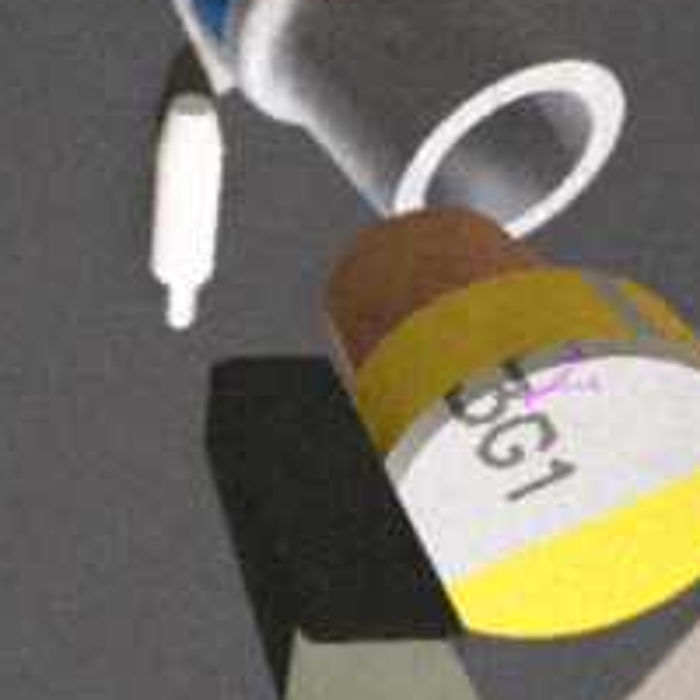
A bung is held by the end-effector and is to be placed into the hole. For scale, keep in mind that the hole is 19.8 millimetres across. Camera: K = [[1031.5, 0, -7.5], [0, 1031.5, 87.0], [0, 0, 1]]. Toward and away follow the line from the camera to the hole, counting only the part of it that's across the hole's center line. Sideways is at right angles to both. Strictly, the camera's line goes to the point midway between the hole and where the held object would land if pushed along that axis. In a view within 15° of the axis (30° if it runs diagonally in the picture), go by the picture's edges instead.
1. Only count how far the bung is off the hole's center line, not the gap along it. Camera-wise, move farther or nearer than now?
Farther

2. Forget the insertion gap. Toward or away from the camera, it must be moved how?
Away from the camera

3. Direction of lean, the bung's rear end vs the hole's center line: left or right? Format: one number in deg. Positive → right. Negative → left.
-2

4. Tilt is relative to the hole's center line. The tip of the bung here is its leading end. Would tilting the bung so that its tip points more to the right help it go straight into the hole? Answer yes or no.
no

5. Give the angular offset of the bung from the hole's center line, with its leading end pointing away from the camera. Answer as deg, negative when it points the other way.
19

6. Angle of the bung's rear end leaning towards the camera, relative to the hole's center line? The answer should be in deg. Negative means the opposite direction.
19

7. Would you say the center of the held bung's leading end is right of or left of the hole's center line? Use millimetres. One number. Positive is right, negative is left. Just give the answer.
-13.8

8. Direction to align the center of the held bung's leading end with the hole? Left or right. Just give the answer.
right

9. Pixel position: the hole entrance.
(508, 165)

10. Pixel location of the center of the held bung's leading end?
(423, 290)

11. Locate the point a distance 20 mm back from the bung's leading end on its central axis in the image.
(537, 453)

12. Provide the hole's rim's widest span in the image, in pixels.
199 px

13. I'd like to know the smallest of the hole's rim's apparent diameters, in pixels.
105 px

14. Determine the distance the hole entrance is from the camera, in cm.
12.0 cm

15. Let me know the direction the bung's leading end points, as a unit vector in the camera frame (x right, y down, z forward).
[-0.03, -0.41, 0.91]

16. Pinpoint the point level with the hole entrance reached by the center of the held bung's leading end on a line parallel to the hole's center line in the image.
(344, 194)

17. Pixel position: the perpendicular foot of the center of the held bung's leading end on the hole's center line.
(600, 254)

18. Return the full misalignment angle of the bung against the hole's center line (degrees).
20°
